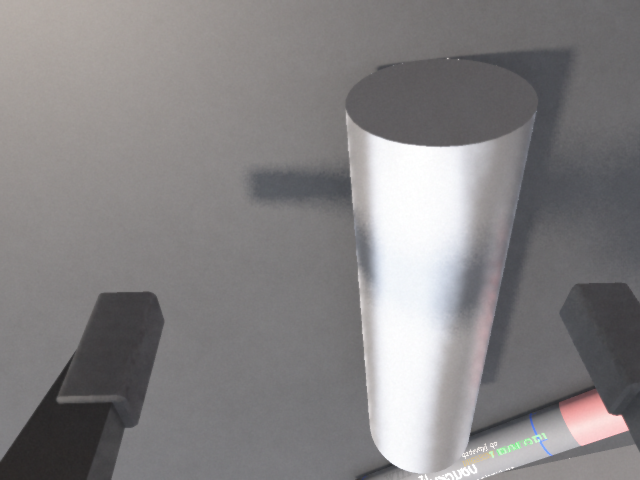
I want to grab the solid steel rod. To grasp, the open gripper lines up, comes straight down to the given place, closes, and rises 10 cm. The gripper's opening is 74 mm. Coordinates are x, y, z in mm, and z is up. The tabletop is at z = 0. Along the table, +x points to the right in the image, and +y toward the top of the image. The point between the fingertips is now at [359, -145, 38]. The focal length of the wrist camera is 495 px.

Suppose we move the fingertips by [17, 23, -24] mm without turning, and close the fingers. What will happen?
It swings in the fingers, since they grip too far from its center of mass.
